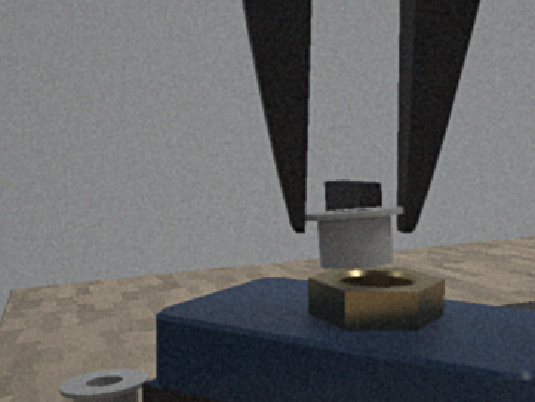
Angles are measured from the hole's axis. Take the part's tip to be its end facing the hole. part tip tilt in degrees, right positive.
6
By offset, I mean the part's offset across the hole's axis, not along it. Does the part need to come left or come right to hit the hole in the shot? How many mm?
Right, 8 mm
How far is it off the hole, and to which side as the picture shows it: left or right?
8 mm to the left
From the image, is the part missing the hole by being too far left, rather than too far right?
Yes
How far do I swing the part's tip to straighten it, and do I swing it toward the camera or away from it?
4°, away from the camera
